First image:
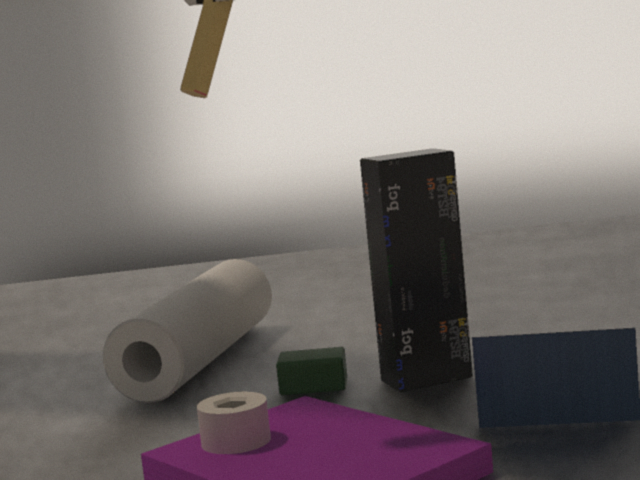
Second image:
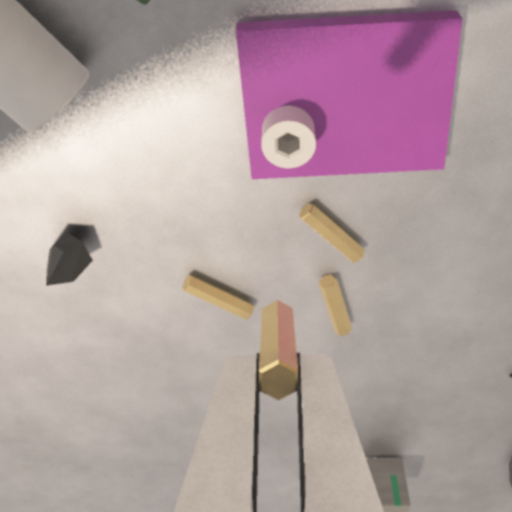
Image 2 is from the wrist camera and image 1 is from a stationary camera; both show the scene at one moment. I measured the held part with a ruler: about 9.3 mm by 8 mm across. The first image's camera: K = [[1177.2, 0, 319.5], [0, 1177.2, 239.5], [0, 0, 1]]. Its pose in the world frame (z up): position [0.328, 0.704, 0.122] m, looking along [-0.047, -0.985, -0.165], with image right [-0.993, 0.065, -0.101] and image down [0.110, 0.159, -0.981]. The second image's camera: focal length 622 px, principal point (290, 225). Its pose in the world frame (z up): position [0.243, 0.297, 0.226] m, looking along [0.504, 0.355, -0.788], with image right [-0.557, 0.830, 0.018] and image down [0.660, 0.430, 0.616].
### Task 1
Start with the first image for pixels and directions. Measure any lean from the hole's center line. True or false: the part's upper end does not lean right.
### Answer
false
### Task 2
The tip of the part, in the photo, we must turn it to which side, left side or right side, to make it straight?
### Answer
right
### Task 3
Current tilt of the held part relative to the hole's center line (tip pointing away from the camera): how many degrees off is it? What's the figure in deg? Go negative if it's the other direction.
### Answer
-13.2
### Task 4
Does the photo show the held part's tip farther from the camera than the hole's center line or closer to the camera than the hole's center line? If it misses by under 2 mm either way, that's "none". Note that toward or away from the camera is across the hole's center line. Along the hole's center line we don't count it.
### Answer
Farther
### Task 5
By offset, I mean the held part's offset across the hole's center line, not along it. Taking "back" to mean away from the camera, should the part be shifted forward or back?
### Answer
forward
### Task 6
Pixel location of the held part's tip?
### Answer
(193, 94)
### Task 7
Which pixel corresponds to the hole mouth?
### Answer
(231, 402)
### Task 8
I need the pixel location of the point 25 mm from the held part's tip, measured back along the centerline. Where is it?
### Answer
(215, 11)
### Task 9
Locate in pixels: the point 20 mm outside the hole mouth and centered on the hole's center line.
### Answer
(223, 336)
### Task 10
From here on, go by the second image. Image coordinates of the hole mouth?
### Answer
(288, 145)
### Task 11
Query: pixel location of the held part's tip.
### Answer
(277, 315)
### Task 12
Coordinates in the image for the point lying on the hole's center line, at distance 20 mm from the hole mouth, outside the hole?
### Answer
(289, 174)
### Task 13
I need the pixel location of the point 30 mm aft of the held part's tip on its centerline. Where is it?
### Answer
(278, 366)
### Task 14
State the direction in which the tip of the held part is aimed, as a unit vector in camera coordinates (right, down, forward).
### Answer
[-0.03, -0.22, 0.97]
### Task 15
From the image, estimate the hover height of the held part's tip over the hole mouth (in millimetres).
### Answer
90.7 mm
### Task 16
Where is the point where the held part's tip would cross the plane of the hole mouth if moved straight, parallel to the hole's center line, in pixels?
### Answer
(277, 140)
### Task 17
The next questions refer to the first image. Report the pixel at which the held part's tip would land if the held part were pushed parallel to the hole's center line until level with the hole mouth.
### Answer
(229, 397)
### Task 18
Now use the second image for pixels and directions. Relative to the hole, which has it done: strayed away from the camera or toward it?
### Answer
toward
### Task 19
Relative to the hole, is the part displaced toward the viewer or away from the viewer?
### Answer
Toward the viewer
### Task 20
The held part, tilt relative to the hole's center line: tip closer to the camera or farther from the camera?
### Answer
Farther
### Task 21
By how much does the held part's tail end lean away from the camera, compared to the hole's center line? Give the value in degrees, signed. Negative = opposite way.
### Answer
-25.1
